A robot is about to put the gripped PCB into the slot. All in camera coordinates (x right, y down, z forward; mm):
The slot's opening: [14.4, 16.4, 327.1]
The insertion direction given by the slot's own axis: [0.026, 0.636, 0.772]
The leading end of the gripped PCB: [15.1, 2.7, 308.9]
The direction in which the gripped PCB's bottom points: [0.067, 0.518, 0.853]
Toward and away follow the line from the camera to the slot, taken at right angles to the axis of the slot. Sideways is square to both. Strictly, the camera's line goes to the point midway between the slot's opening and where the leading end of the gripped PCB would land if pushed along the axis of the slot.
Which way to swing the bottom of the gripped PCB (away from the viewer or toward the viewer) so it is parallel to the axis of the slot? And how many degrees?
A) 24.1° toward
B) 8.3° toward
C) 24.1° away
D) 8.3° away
B
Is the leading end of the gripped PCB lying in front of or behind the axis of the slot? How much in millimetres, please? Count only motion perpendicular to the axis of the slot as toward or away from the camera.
1.0 mm in front
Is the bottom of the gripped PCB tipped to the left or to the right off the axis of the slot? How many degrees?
2.1° right
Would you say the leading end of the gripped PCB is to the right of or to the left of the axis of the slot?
right
